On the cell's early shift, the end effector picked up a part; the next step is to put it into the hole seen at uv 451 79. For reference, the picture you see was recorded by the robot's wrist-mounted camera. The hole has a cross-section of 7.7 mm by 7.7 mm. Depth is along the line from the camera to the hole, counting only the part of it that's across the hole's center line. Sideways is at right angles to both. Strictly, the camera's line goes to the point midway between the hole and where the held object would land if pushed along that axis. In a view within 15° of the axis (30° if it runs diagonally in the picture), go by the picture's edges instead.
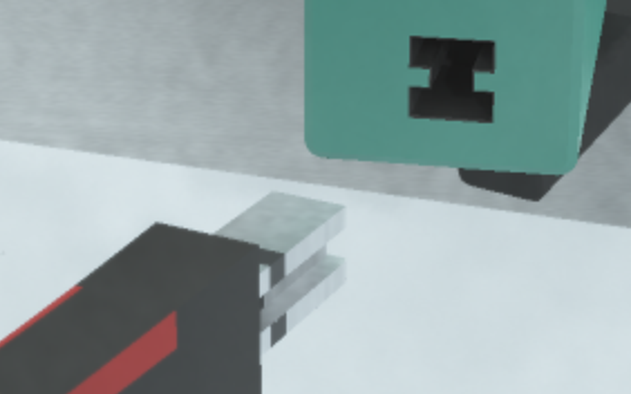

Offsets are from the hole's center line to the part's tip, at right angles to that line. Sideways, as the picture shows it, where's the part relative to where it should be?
Too far left
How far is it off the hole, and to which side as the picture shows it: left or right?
5 mm to the left
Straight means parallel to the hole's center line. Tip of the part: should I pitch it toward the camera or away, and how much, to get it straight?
Away, 8°
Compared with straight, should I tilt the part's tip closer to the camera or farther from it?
Farther from the camera.
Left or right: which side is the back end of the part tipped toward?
Left
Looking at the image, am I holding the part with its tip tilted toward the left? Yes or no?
No
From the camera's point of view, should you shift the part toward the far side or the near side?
The near side
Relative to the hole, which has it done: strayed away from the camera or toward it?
away
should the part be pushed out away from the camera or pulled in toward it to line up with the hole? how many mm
pulled in toward the camera, 10 mm
